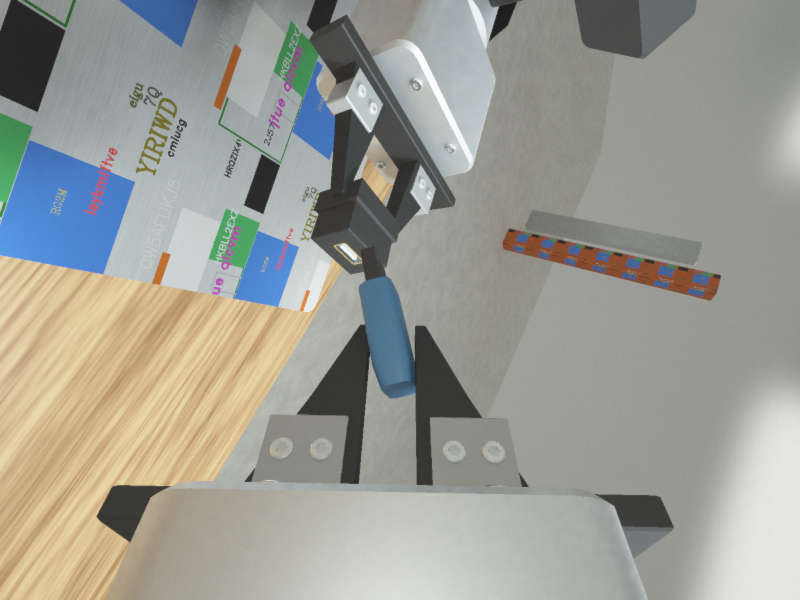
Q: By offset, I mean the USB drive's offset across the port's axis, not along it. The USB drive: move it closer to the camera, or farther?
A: Farther
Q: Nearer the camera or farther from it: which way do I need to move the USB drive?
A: Farther from it.
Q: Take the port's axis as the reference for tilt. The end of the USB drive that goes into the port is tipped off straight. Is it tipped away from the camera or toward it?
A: away
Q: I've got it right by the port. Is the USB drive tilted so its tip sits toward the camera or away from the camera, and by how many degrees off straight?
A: Tip away from the camera, 6°
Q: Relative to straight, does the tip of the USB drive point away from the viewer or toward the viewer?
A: away
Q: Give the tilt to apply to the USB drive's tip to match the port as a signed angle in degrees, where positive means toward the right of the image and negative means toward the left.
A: +20°
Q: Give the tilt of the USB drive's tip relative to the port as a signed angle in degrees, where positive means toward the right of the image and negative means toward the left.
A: -20°
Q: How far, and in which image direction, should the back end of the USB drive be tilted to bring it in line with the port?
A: 20° to the left
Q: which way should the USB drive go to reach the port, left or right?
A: left
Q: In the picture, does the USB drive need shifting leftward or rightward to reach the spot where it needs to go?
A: It needs shifting leftward.
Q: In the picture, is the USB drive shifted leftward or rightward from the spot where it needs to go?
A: It's shifted rightward.
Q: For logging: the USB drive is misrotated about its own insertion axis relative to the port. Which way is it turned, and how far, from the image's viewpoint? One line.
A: clockwise 17 degrees
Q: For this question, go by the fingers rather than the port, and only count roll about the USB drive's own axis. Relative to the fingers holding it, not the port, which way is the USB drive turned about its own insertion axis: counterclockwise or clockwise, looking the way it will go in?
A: Counterclockwise
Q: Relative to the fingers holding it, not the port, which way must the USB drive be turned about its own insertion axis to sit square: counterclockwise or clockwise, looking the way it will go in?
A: Clockwise
